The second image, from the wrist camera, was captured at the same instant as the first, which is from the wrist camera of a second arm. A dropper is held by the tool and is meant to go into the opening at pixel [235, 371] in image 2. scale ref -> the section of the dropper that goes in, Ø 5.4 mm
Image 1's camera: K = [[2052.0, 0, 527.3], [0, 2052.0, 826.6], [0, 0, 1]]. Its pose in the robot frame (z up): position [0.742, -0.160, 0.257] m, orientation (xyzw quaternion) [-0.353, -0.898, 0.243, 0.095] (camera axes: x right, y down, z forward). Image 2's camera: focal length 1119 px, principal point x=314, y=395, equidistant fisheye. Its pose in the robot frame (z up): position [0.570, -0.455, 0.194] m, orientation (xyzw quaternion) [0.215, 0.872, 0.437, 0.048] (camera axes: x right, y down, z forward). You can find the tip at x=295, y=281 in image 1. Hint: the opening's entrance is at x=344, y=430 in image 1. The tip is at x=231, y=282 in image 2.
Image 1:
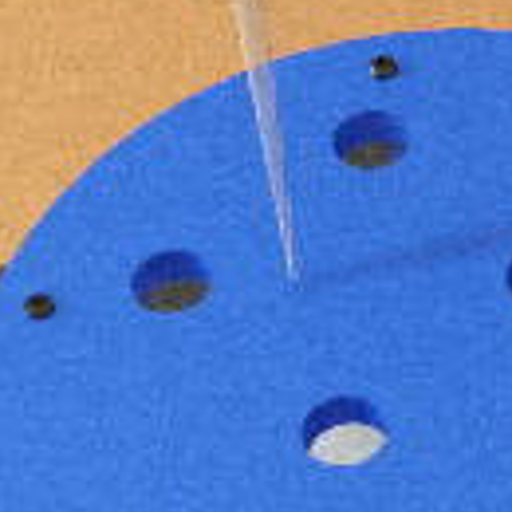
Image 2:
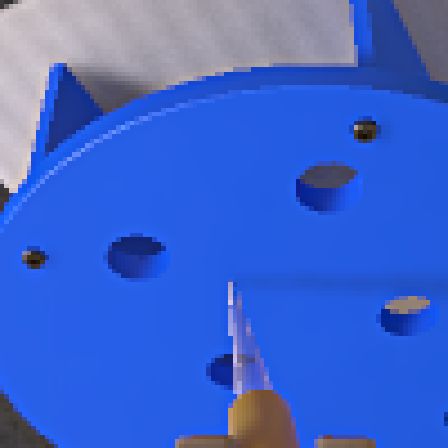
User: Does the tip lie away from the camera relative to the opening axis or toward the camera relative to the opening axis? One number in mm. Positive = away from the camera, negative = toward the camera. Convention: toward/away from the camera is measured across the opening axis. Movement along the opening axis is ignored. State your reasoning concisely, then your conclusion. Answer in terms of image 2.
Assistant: Image 2: tip at x=231, y=282, opening at x=235, y=371
Image 1: tip at x=295, y=281, opening at x=344, y=430
Let g be the gap along the axis, d the offset away from image 2's camera, and s the offset to the right in image 2
s ≈ -1.0 mm
In image 2 it looks -15.5 mm out along the axis: 0.79 g + 0.61 d = -15.5
In image 1 it looks 20.2 mm out along the axis: 0.63 g - 0.77 d + 0.04 s = 20.2
Solving: g = 0.4 mm, d = -25.9 mm
Answer: -25.9
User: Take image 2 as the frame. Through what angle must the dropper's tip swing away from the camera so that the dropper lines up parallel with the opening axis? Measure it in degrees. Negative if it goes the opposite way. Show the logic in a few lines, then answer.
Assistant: If it were straight, the dropper would be seen about 48° from end-on
It's seen about 19° from end-on
Its rear end leans 48 - 19 = 29° toward the camera, so its tip points away from the camera
Answer: -29
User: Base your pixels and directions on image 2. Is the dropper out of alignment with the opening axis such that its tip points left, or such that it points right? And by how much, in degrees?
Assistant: Left, 4°
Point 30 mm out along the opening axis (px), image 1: x=308, y=264
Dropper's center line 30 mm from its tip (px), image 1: x=256, y=47
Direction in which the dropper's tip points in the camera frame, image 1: [0.10, 0.83, 0.54]
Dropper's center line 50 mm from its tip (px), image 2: x=256, y=402
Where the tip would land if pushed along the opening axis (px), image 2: x=231, y=280
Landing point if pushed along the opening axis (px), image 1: x=295, y=283
